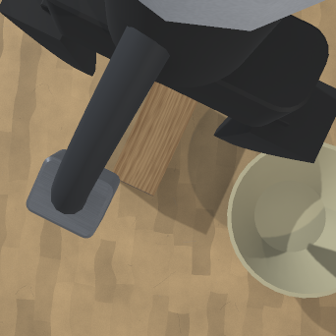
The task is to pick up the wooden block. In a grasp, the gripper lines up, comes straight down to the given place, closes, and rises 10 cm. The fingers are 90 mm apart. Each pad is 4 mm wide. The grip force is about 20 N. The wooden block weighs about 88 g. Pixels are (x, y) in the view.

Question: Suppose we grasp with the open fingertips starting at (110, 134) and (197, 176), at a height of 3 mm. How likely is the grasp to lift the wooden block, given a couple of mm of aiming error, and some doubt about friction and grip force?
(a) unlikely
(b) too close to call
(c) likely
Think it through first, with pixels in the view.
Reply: Way in: clear.
The fingers overlap it by 33 mm from their tips.
Width at the pads: 41 mm
Once gripped, the pads press on it head-on.
Weight: about 88 g
Center of mass: (155, 135), 15 mm horizontally from the middle of where it's gripped
The pads can hold that.
Answer: c
